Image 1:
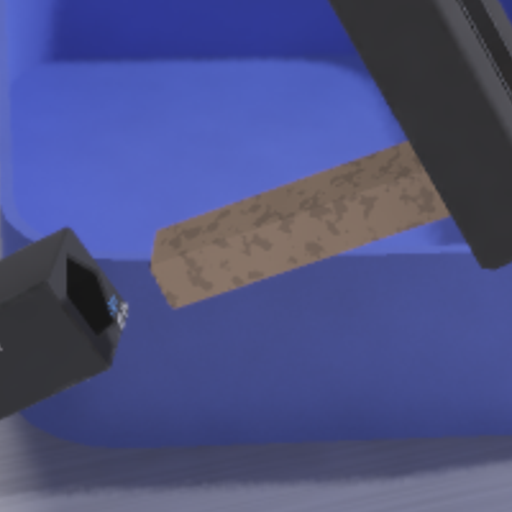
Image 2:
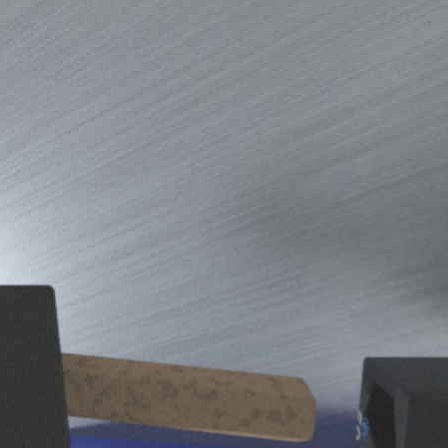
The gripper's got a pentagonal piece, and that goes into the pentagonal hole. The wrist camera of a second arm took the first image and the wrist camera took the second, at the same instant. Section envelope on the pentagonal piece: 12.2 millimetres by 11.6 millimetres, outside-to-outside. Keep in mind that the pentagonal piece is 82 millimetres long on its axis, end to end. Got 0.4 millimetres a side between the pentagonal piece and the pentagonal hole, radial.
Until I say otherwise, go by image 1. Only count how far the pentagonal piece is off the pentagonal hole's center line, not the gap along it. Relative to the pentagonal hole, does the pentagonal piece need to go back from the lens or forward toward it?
Forward toward the lens, 1 mm.
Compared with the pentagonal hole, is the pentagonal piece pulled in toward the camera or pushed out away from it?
Pushed out
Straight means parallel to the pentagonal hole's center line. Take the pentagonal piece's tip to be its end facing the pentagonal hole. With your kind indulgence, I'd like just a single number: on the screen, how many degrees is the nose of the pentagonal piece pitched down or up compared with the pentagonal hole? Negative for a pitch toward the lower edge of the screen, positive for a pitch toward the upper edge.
+6°
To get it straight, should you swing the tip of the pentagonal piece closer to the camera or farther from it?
closer
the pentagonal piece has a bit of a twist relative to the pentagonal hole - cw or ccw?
cw
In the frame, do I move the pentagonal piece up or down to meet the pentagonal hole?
up
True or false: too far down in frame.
True
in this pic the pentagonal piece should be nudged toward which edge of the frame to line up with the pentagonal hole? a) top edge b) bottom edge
a
